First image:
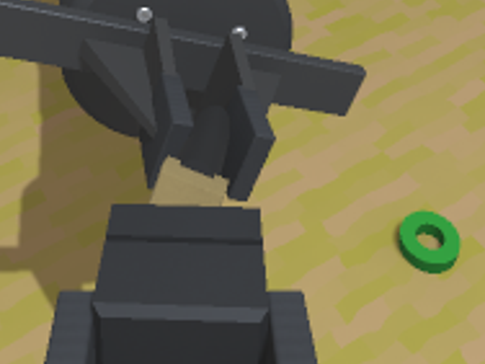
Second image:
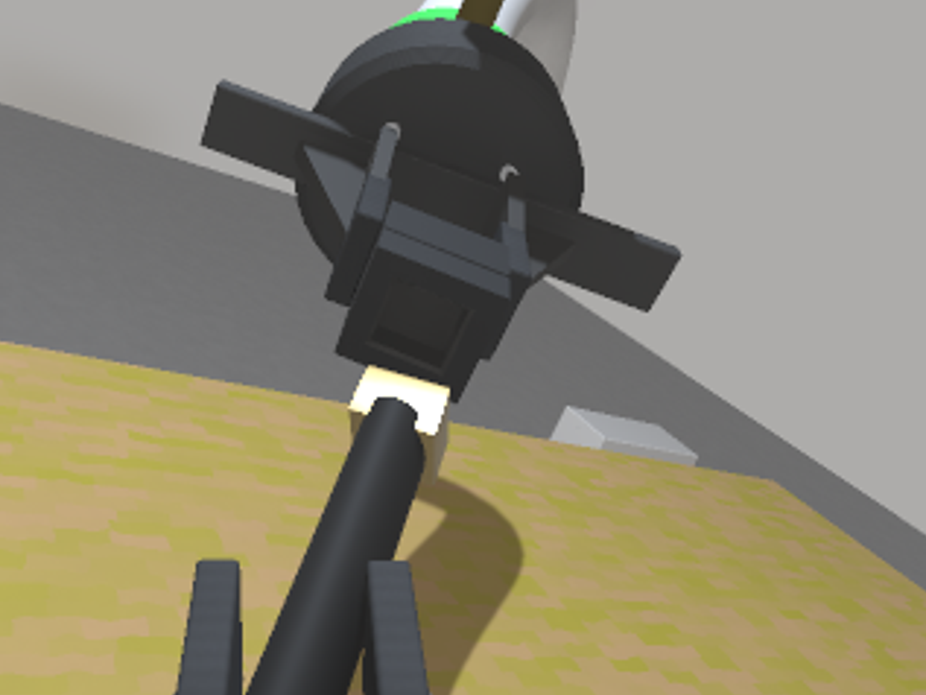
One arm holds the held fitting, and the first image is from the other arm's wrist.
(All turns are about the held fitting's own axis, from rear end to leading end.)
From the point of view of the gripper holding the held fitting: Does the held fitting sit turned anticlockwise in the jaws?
yes
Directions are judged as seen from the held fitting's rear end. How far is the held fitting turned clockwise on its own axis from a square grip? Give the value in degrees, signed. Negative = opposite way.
-6
